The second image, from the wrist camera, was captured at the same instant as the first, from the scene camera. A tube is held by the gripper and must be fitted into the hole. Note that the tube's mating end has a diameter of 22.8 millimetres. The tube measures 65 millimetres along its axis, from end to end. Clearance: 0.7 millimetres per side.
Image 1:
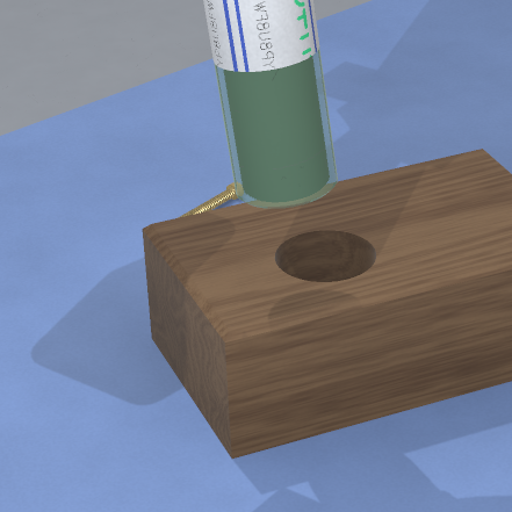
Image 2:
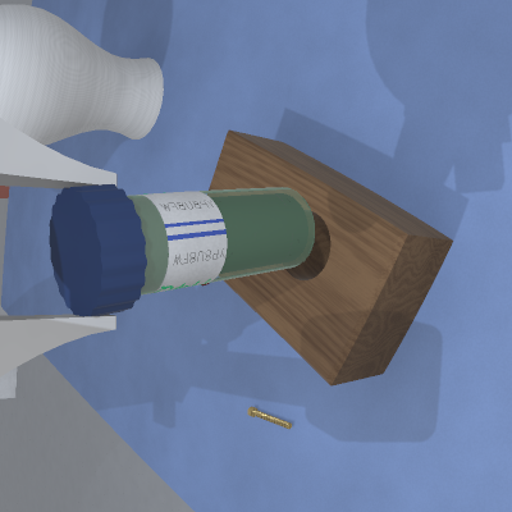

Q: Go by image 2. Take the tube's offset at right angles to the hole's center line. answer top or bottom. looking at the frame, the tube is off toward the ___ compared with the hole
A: top
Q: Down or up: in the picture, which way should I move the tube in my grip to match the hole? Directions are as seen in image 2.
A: down
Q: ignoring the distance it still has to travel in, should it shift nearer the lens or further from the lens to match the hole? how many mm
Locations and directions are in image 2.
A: further from the lens, 17 mm
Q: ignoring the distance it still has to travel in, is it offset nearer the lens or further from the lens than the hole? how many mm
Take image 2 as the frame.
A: nearer the lens, 17 mm
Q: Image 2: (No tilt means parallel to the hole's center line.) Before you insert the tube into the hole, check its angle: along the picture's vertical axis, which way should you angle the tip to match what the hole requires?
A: Down
